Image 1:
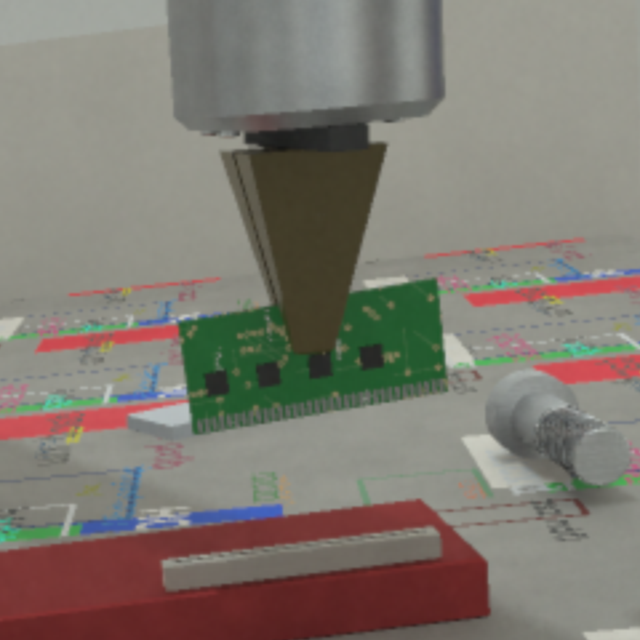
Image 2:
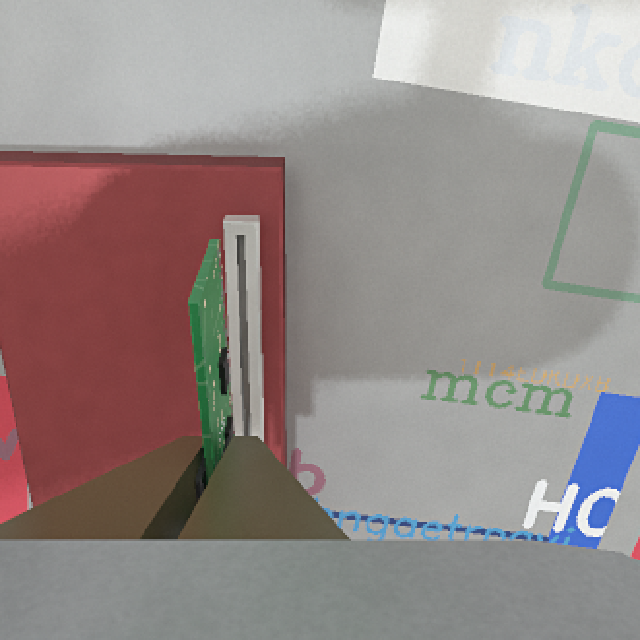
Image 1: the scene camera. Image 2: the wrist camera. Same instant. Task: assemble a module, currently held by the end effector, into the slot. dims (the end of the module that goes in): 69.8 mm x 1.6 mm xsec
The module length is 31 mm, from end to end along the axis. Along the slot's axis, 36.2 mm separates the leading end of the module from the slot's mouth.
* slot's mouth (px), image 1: [299, 546]
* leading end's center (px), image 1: [320, 413]
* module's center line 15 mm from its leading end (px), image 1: [314, 358]
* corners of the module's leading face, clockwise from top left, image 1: [197, 433], [442, 391], [443, 392], [198, 434]
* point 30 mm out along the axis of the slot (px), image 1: [290, 439]
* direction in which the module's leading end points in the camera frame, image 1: [0.16, 0.95, 0.28]
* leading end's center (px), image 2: [228, 408]
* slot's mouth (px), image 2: [245, 373]
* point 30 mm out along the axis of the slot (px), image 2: [233, 431]
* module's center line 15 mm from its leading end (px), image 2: [222, 448]
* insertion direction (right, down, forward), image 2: [-0.02, -0.46, 0.89]
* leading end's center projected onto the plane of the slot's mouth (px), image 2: [244, 341]
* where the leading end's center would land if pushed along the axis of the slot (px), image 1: [331, 542]

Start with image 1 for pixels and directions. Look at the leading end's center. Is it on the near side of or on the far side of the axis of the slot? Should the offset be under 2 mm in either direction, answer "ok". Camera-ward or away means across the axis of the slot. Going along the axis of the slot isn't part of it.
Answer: ok

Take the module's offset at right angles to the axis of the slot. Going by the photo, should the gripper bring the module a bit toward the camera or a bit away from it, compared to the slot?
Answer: A bit toward the camera, 1.4 mm.

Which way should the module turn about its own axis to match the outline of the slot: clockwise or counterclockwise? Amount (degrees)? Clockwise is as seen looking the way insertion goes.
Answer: clockwise, 1°

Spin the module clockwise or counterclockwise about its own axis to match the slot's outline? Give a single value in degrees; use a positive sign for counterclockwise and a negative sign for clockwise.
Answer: -1

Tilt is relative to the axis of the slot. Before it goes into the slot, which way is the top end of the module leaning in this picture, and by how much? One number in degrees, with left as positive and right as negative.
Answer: 2°

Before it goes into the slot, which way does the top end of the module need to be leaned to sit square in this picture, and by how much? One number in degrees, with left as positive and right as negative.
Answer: -2°

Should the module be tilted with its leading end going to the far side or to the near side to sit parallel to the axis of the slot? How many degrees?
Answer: near side, 2°

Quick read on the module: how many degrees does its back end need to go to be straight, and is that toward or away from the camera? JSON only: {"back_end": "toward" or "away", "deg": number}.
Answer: {"back_end": "away", "deg": 2}

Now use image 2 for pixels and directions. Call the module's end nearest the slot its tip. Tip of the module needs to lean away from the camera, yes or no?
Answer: Yes

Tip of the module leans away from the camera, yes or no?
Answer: No
